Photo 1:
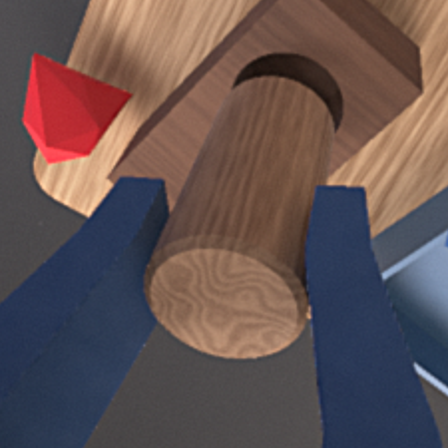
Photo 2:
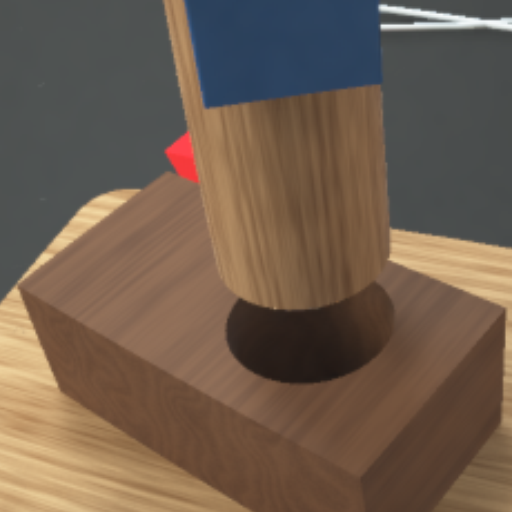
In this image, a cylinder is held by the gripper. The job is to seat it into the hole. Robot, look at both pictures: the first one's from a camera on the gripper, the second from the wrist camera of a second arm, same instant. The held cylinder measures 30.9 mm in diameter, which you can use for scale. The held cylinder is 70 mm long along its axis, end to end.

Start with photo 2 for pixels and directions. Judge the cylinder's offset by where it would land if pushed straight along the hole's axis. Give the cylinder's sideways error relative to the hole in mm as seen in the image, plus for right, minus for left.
+0.8 mm

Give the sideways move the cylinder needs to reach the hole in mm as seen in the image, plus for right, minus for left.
-0.8 mm

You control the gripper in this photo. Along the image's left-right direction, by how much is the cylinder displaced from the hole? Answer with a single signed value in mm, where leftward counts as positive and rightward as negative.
-0.8 mm
